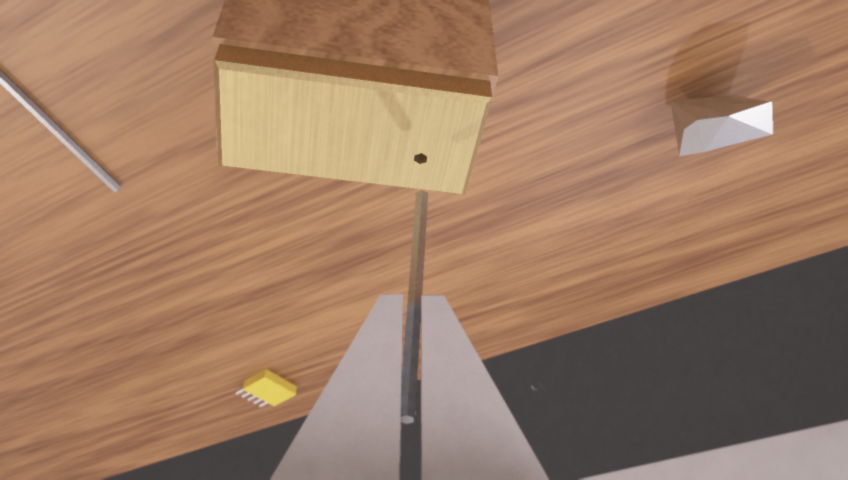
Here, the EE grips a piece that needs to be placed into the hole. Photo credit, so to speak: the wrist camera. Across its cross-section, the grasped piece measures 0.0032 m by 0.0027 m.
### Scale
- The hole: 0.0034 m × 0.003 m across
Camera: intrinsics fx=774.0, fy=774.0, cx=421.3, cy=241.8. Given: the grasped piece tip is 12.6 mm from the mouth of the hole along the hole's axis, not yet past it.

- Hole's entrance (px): (420, 158)
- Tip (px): (422, 194)
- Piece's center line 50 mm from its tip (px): (408, 387)
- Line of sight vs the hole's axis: 40°
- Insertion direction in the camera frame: [0.00, -0.72, 0.69]
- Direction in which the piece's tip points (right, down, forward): [0.05, -0.72, 0.69]
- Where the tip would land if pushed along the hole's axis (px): (422, 157)
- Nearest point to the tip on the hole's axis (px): (420, 196)
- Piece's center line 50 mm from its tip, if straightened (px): (422, 389)

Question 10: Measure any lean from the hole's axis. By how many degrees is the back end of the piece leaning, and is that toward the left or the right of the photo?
3°, toward the left.

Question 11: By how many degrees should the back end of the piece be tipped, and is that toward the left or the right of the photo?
3°, toward the right.

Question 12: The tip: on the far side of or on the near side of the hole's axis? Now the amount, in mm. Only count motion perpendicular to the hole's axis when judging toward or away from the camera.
0 mm

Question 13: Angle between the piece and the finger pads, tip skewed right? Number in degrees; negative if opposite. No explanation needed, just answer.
+3
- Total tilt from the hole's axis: 3°
